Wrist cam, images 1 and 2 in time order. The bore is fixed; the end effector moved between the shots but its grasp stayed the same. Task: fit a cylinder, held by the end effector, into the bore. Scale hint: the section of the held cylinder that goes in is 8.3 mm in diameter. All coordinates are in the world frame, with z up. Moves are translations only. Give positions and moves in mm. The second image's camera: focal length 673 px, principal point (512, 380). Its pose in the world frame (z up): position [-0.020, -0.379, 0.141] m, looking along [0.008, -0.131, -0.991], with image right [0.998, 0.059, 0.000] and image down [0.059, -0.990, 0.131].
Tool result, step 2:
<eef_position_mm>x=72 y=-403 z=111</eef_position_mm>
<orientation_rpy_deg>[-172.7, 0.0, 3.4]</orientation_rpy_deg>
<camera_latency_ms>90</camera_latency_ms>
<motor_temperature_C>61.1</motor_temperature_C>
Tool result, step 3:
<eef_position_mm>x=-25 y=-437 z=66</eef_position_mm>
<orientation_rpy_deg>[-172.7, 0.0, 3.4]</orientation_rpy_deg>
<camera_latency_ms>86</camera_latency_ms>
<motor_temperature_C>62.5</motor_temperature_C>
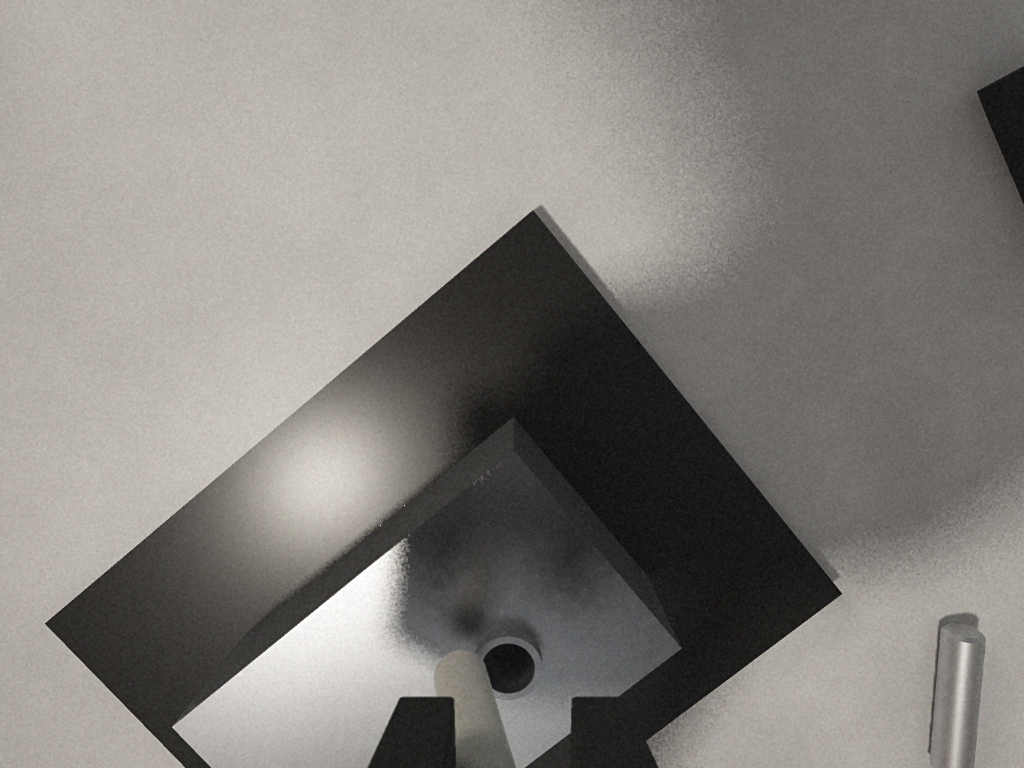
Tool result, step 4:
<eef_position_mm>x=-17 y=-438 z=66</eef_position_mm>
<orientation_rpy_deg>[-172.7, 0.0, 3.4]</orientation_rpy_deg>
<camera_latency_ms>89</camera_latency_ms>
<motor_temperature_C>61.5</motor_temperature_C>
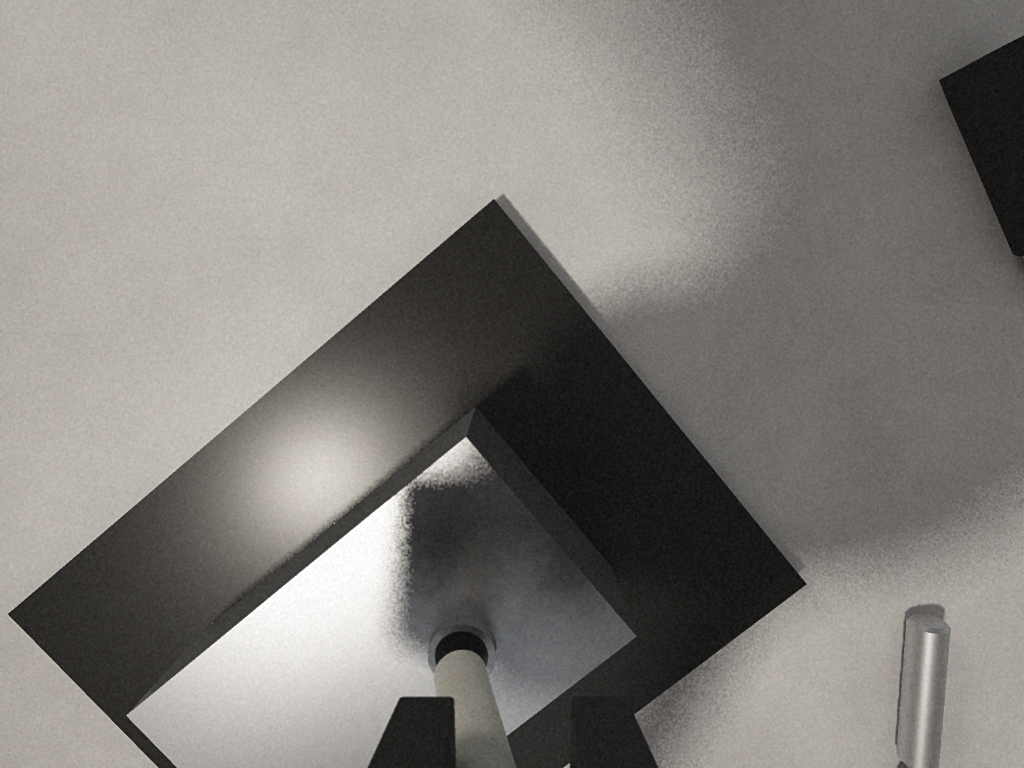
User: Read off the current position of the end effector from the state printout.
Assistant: x=-17 y=-438 z=66
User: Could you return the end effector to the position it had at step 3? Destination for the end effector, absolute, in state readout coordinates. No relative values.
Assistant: x=-25 y=-437 z=66
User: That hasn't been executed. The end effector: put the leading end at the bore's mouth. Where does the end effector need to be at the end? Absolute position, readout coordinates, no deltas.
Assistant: x=-17 y=-438 z=62
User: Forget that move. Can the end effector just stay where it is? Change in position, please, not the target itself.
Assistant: x=0 y=0 z=0
